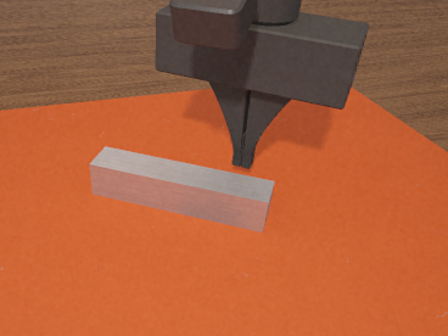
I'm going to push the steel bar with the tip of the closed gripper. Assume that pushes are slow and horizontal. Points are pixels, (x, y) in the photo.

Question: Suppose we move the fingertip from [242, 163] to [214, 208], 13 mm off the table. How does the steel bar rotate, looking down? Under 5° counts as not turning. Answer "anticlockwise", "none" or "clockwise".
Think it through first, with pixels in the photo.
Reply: In the photo, it goes mostly down.
The center of mass is at [180, 187].
The push's line passes right of the center of mass.
Pushing down, right of the center of mass, turns it clockwise.
Answer: clockwise
